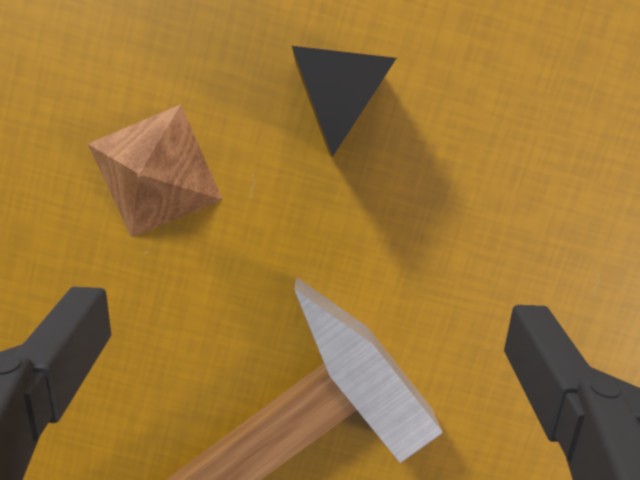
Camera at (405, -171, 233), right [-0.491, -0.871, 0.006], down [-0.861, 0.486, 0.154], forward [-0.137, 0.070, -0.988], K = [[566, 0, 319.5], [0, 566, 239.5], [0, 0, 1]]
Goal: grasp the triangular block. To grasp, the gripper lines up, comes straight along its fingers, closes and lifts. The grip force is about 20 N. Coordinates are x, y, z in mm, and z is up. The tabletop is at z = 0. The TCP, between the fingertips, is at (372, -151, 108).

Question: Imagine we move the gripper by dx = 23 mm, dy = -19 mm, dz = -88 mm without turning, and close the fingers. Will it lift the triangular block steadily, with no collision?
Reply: No
